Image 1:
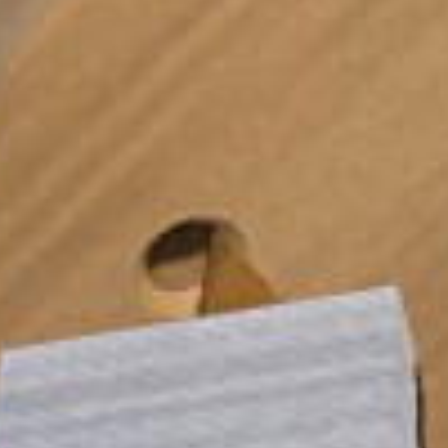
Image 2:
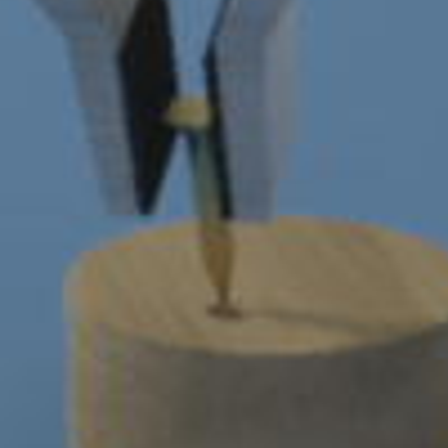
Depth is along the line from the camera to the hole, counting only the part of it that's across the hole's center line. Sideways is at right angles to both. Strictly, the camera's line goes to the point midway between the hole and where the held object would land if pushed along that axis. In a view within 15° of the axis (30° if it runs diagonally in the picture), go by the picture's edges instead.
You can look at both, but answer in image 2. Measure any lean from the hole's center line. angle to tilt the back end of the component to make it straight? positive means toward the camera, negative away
-7°
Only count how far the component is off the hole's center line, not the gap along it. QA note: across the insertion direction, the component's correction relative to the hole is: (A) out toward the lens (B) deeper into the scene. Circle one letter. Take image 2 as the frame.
A
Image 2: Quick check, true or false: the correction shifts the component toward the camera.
True
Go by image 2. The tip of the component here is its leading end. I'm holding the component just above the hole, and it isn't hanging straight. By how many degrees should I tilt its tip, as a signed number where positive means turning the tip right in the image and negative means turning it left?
-7°
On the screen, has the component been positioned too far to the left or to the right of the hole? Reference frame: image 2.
It has been positioned too far to the left.
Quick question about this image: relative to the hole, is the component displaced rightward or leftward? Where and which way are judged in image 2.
It's displaced leftward.
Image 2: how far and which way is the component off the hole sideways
1 mm left
